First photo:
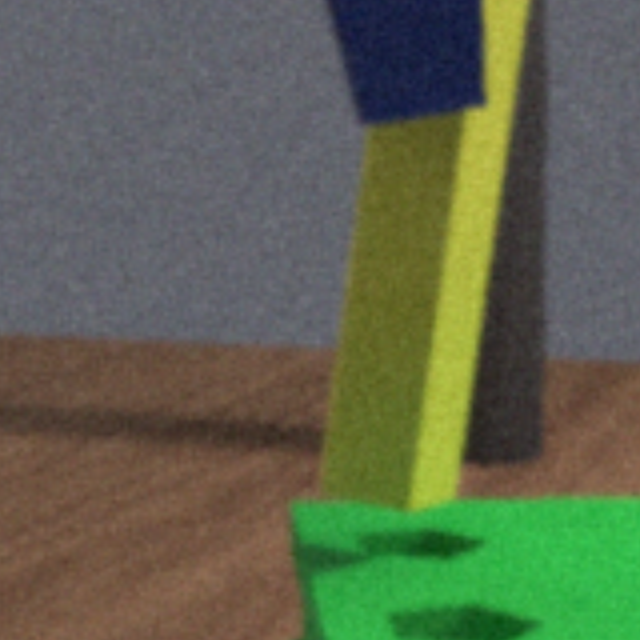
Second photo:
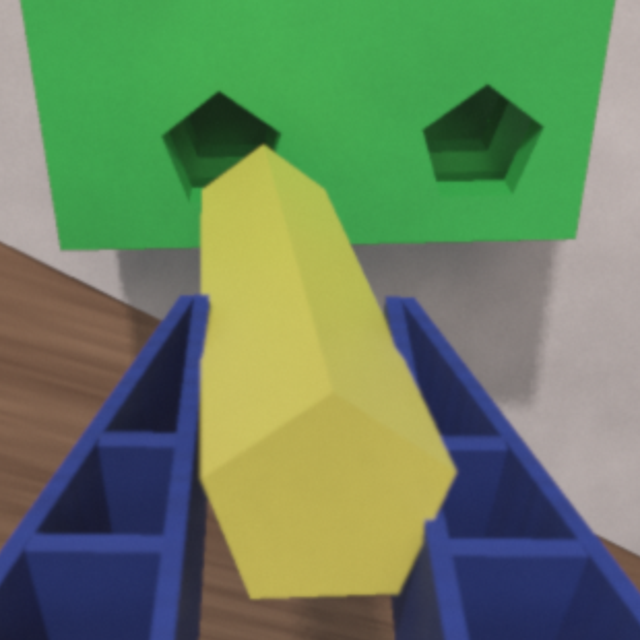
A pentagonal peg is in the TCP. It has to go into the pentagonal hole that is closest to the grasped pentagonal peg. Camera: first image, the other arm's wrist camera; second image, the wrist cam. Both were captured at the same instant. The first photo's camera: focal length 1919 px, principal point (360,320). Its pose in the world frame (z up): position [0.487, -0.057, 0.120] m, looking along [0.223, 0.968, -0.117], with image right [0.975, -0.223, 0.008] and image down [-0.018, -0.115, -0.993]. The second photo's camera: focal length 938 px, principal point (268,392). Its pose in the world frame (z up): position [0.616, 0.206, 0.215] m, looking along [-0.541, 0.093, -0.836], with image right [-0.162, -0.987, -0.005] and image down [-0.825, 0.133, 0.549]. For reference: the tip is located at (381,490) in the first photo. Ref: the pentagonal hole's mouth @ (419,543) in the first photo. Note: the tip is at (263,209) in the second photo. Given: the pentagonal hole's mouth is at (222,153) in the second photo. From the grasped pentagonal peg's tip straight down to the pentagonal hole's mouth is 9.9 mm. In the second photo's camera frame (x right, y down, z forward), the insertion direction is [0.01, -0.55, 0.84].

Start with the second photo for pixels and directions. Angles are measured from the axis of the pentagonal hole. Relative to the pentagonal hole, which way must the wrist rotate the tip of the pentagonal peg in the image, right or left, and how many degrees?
Right, 3.3 degrees

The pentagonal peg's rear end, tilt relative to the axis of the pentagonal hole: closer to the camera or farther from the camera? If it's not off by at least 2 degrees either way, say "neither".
Closer

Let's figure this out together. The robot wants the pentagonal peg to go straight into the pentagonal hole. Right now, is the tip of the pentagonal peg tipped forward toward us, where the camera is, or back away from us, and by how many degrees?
Back away from us, 7.3 degrees.

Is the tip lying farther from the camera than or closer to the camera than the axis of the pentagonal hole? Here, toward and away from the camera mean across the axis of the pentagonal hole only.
Farther

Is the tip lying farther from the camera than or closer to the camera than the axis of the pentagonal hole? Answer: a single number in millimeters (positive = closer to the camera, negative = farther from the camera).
-5.8
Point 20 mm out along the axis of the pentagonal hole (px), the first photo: (420,415)
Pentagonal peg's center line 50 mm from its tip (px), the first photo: (427,159)
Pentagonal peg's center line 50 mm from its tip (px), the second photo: (286,316)
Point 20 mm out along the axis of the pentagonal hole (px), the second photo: (216,195)
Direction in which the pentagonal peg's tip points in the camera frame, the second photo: [-0.06, -0.44, 0.89]
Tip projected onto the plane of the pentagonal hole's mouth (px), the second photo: (263,188)
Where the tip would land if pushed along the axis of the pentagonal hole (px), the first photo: (380,555)
